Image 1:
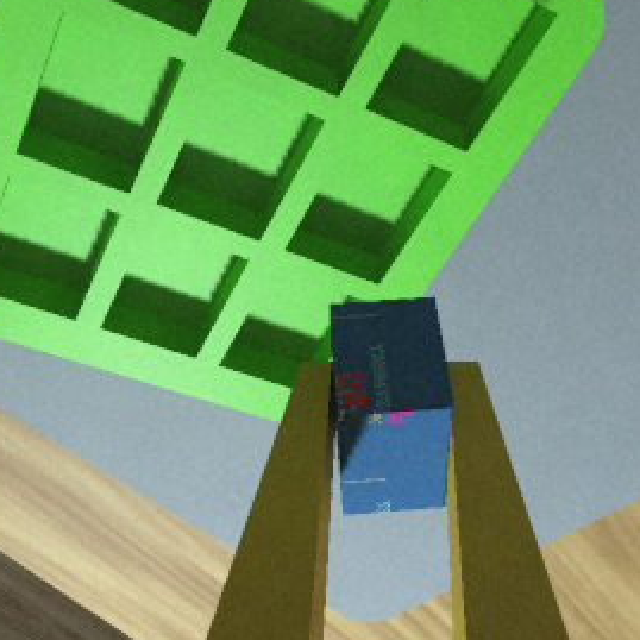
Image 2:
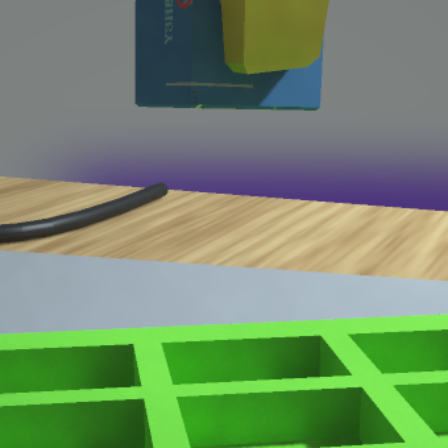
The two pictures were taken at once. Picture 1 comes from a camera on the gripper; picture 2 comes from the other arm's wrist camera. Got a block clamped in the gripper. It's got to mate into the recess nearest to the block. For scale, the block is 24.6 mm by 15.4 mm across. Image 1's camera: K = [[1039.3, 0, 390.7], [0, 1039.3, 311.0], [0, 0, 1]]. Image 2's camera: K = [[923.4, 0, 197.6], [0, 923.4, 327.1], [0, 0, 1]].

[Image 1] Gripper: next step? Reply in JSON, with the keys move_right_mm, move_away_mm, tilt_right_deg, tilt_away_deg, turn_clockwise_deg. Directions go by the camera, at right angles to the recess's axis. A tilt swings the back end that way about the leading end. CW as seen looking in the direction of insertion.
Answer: {"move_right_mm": -1.4, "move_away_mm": 4.6, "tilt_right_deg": -3, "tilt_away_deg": -4, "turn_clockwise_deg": 27}
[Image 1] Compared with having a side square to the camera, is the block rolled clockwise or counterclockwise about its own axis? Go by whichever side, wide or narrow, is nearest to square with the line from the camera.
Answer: clockwise
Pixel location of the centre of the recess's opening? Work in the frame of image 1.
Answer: (366, 212)
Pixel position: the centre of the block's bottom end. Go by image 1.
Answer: (381, 353)
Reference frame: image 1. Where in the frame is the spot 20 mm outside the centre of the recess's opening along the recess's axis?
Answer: (369, 282)
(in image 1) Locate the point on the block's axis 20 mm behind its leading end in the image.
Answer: (395, 459)
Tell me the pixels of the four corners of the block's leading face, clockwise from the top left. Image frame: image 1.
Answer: (332, 303), (431, 296), (425, 398), (337, 405)
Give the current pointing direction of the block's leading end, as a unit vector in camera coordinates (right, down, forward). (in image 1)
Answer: [-0.10, -0.72, 0.69]
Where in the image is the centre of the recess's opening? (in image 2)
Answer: (252, 358)
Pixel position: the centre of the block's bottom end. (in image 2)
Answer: (227, 108)
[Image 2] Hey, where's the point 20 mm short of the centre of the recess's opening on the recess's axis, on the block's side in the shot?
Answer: (254, 245)
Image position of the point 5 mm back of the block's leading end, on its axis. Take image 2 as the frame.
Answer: (228, 75)
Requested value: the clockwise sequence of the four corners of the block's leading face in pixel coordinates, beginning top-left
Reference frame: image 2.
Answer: (139, 106), (258, 109), (315, 110), (191, 108)
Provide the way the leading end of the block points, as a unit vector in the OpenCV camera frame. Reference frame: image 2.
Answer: [-0.02, 0.97, 0.23]
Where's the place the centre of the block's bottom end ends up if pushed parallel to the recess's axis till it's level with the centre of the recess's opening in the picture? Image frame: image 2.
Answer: (226, 361)
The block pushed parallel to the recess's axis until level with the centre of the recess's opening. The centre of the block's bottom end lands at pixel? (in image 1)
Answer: (373, 192)
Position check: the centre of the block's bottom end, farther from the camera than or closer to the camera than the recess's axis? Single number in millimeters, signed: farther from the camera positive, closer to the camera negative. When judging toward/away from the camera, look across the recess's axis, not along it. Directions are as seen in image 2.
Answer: -1.8
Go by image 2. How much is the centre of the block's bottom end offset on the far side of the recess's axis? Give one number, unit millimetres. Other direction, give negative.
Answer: -1.8
